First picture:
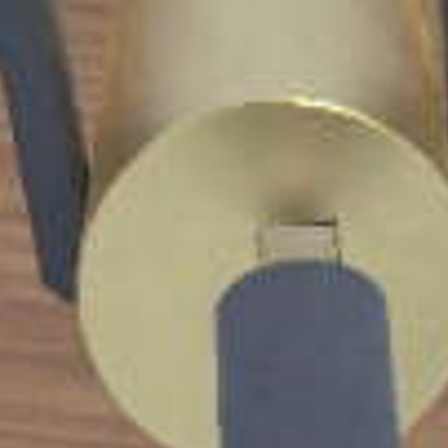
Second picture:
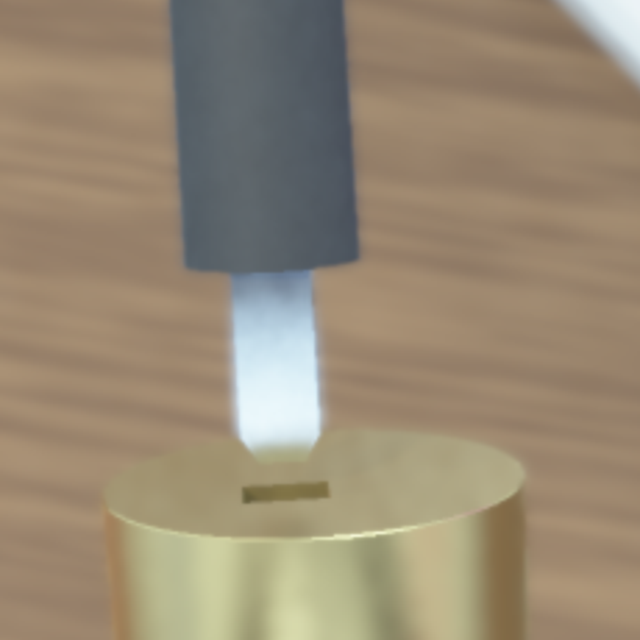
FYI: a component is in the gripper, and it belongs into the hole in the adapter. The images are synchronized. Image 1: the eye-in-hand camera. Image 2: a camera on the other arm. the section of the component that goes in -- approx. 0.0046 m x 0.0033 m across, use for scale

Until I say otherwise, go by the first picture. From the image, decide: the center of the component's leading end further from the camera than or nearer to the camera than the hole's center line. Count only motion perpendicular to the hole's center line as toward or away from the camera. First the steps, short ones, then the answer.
The first picture: tip at (296, 241), hole at (298, 253)
The second picture: tip at (283, 458), hole at (285, 492)
Let g be the gap along the axis, d the offset away from the first picture's camera, and s the offset to the right in the first picture
s ≈ -0.1 mm
In the first picture it looks -0.8 mm out along the axis: 0.36 g + 0.93 d = -0.8
In the second picture it looks 2.0 mm out along the axis: 0.97 g + 0.26 d + 0.01 s = 2.0
Solving: g = 2.6 mm, d = -1.9 mm
Answer: Nearer

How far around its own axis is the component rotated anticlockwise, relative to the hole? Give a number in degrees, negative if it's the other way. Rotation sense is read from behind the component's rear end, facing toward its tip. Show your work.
Across its tip, its midline runs from (274, 242) to (319, 240)
Matched to the hole, that would run from (274, 244) to (318, 238)
So it's rolled about 5° clockwise
Answer: -5
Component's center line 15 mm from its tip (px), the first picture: (302, 334)
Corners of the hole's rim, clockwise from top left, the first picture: (254, 230), (336, 219), (342, 276), (262, 287)
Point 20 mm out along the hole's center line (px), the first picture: (307, 380)
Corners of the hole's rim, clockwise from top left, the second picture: (242, 486), (328, 481), (330, 498), (242, 503)
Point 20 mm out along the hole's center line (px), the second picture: (266, 160)
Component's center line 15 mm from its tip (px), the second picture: (268, 205)
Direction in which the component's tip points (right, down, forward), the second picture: [0.05, 0.96, 0.29]
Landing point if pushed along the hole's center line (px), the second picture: (286, 500)
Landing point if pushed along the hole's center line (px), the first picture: (295, 226)

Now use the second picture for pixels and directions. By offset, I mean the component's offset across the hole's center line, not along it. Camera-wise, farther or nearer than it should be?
Nearer

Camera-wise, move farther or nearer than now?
Farther
